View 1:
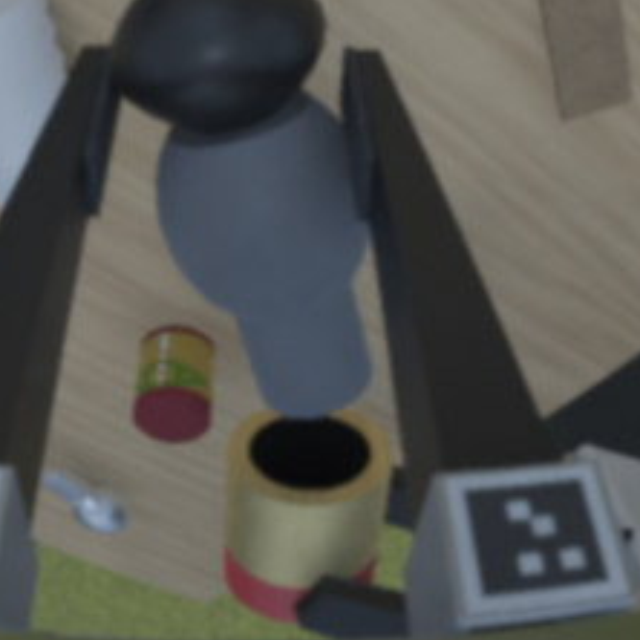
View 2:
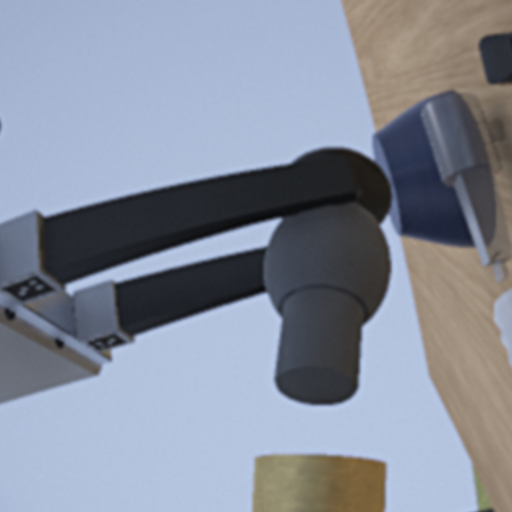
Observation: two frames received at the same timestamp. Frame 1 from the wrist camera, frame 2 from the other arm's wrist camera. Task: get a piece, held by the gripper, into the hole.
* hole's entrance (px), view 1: x=309, y=450
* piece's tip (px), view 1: x=317, y=383
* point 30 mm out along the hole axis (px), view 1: x=319, y=333
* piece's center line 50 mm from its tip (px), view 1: x=250, y=156
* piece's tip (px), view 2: x=316, y=387
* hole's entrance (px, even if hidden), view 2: x=320, y=461
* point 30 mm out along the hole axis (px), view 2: x=325, y=348
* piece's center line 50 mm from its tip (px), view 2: x=330, y=244
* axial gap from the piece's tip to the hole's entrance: 19.5 mm
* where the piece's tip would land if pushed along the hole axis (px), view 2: x=312, y=461
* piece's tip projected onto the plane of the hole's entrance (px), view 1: x=311, y=456

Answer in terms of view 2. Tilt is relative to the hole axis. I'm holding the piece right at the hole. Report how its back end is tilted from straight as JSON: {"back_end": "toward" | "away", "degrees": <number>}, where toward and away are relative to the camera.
{"back_end": "away", "degrees": 16}

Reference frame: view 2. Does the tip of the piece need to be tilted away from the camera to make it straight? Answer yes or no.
yes

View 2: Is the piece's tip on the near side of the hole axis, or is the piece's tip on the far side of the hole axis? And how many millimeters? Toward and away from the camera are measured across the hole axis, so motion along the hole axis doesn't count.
0.0 mm

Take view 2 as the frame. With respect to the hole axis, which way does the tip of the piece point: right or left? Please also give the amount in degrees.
left, 3°

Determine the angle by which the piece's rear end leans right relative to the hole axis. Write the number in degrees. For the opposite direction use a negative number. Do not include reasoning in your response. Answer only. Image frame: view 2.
3
